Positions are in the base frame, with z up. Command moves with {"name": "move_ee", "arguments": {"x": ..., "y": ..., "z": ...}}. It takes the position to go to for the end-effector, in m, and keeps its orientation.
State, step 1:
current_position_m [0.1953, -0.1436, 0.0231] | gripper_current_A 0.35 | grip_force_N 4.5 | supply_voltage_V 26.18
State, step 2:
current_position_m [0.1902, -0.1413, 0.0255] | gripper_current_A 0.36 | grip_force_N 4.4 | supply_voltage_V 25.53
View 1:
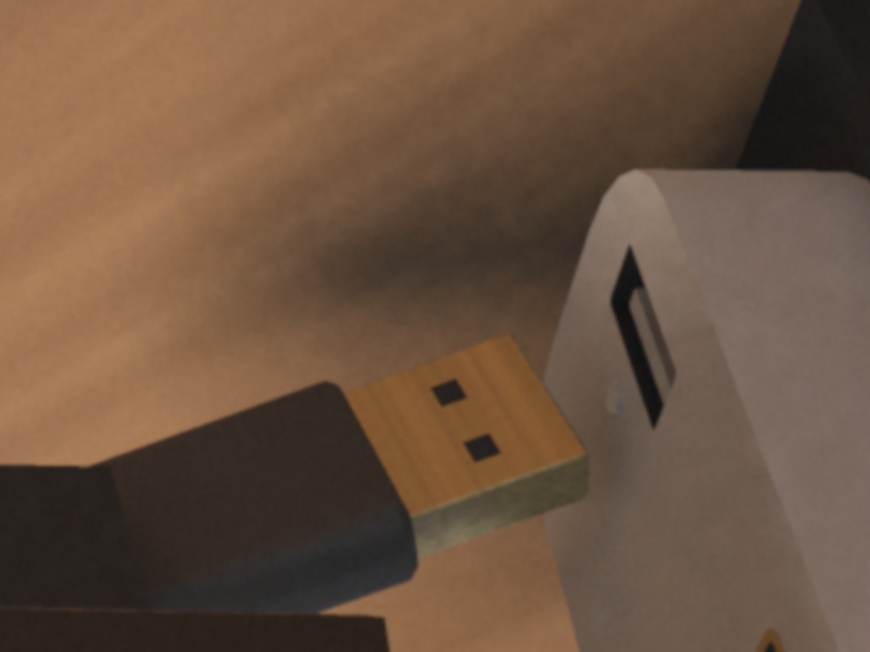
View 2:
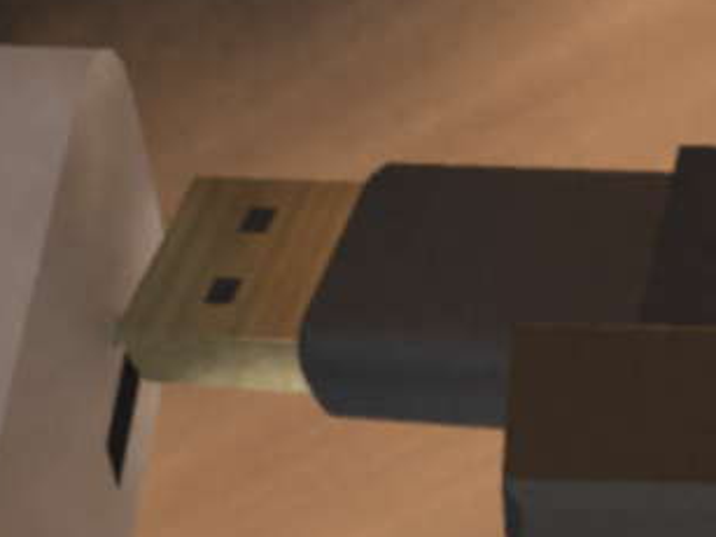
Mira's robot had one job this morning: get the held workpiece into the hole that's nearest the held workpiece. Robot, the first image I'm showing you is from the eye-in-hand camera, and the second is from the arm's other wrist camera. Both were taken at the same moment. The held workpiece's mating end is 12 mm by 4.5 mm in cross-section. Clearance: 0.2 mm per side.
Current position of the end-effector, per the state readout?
[0.1902, -0.1413, 0.0255]
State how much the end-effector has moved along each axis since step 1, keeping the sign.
[-0.0051, 0.0023, 0.0024]
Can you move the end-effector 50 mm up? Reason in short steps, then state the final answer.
Now at [0.1902, -0.1413, 0.0255]
Move by [0.0000, 0.0000, 0.0500]
x: 0.1902 + 0.0000 = 0.1902
y: -0.1413 + 0.0000 = -0.1413
z: 0.0255 + 0.0500 = 0.0755
Answer: {"name": "move_ee", "arguments": {"x": 0.1902, "y": -0.1413, "z": 0.0755}}
